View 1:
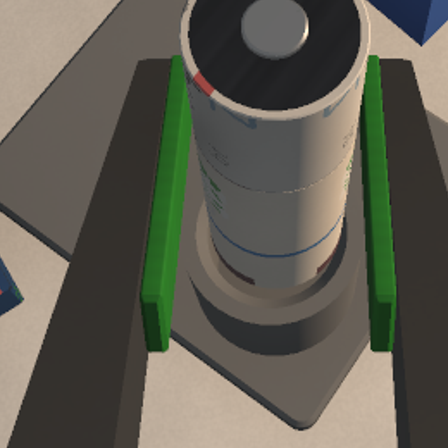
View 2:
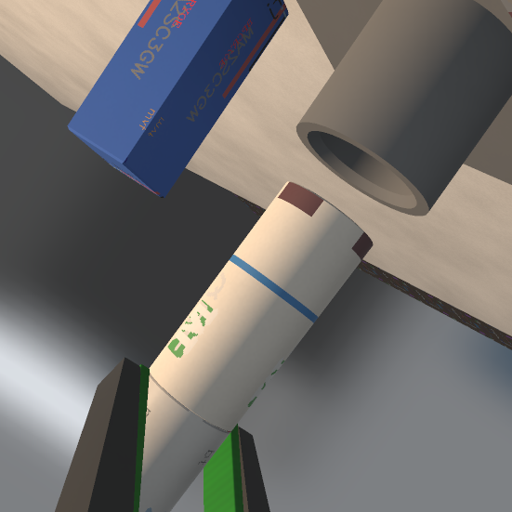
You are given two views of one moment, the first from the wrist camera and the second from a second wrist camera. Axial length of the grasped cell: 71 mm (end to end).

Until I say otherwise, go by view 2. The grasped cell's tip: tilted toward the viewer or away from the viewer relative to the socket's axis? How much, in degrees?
Toward, 2°
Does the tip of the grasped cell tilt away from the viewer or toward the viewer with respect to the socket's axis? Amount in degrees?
Toward, 2°
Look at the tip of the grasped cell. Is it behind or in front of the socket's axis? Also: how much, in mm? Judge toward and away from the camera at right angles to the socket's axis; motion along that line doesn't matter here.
In front, 1.8 mm
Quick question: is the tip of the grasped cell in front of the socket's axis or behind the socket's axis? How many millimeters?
In front, 1.8 mm
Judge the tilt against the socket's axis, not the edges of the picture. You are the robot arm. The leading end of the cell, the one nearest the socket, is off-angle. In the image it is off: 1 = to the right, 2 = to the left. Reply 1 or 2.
1
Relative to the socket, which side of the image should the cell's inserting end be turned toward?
Left
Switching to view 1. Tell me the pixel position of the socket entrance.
(271, 231)
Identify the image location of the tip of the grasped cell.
(275, 224)
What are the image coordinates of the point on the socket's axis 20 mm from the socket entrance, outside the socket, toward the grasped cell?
(268, 197)
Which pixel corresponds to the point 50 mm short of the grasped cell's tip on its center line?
(275, 101)
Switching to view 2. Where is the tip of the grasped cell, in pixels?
(330, 212)
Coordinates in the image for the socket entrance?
(360, 170)
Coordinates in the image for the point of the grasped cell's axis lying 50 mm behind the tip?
(179, 413)
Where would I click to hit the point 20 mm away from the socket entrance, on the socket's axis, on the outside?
(302, 254)
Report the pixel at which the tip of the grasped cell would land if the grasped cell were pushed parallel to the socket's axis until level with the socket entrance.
(361, 168)
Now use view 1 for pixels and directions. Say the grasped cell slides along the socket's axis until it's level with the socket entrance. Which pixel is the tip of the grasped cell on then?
(277, 240)
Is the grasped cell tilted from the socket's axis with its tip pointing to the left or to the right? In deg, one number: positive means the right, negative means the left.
-1
